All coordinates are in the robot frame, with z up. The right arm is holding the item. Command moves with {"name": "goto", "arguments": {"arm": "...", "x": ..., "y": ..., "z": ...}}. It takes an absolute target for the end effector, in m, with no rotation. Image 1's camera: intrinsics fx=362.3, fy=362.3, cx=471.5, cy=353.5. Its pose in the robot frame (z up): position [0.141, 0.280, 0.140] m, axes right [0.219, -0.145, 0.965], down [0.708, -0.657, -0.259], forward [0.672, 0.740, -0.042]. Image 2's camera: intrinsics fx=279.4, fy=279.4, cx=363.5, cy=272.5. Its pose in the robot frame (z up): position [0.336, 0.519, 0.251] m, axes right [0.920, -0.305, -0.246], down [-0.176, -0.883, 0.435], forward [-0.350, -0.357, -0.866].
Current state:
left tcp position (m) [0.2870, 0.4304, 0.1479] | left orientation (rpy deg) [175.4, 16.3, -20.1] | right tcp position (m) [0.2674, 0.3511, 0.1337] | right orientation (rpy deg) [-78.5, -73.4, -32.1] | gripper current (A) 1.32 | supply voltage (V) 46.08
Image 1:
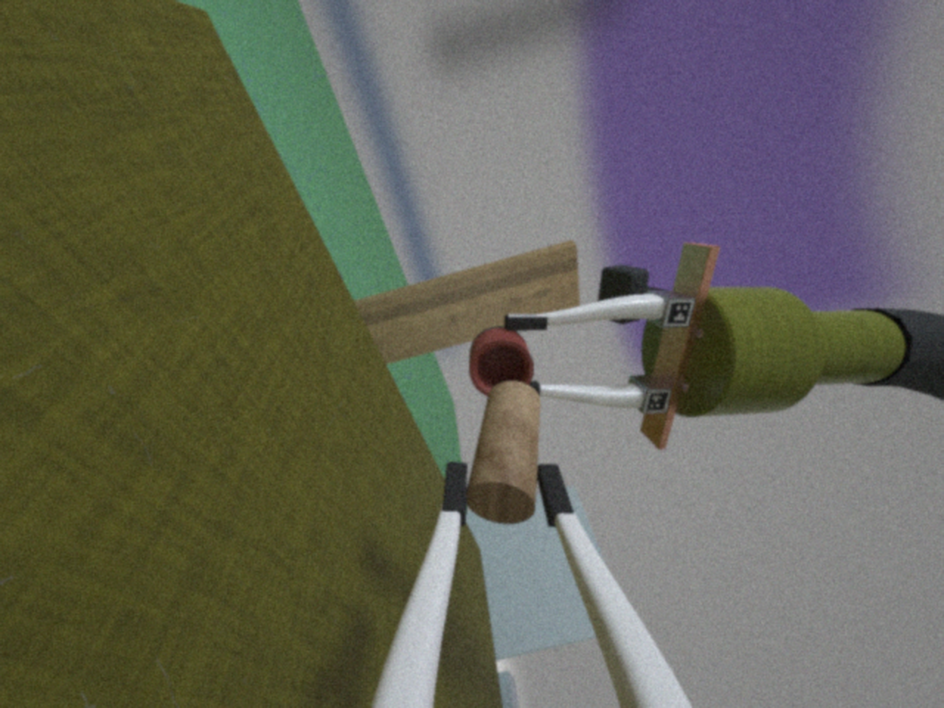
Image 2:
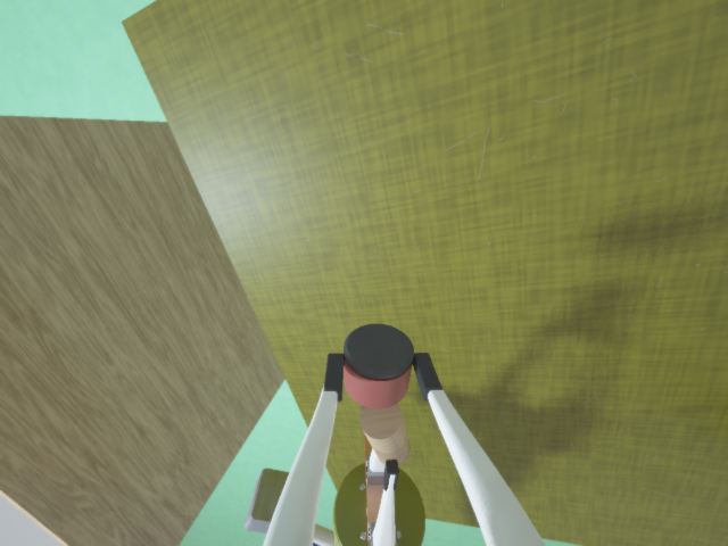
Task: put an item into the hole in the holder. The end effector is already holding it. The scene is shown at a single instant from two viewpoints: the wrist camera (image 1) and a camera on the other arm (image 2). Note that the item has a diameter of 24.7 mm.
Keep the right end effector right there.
{"name": "goto", "arguments": {"arm": "right", "x": 0.2674, "y": 0.3511, "z": 0.1337}}
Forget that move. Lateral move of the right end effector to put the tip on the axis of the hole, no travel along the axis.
{"name": "goto", "arguments": {"arm": "right", "x": 0.2633, "y": 0.3529, "z": 0.1311}}
